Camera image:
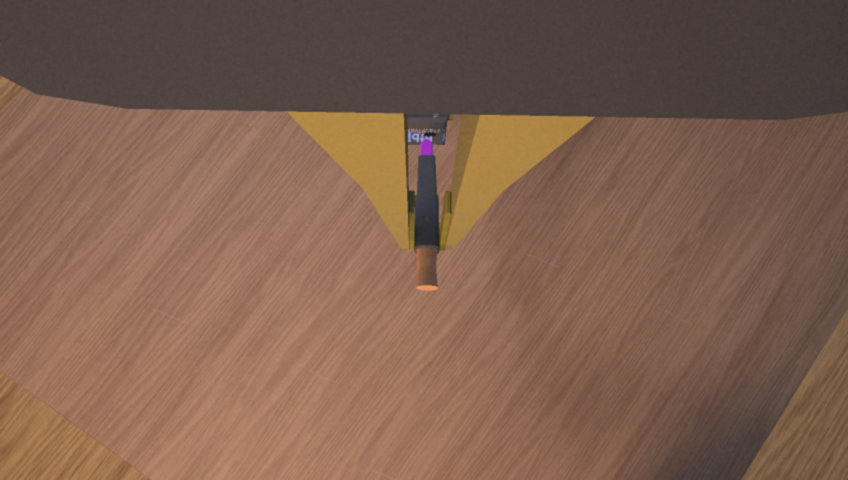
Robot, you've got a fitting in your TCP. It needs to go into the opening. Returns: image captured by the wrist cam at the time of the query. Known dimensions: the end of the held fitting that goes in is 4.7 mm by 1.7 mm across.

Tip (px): (426, 139)
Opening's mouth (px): (430, 134)
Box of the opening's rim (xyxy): [424, 132, 436, 136]
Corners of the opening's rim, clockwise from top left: (424, 132), (436, 132), (436, 136), (424, 136)
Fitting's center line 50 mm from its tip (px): (427, 239)
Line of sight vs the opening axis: 37.9°
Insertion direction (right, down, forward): [-0.07, -0.75, 0.66]
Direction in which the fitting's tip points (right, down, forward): [0.00, -0.80, 0.61]
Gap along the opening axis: 8.0 mm
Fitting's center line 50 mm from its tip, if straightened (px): (438, 232)
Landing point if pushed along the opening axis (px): (425, 127)

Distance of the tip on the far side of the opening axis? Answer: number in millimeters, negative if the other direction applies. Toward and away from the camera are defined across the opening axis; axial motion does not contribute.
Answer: -4.0

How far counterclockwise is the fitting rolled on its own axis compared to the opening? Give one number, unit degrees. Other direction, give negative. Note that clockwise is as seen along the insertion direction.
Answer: 2.1

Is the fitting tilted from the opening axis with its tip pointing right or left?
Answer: Right

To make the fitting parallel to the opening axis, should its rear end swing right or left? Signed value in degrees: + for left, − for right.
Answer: -4.8

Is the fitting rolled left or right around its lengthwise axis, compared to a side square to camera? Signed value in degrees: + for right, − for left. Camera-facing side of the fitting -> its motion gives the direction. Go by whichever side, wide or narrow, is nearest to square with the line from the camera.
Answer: 1.5

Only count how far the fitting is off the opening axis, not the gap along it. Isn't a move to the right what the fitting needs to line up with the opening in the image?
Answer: Yes

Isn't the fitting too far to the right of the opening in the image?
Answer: No

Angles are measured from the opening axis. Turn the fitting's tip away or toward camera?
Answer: away

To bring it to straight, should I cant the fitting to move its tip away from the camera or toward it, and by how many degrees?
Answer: Tip away from the camera, 3.4°
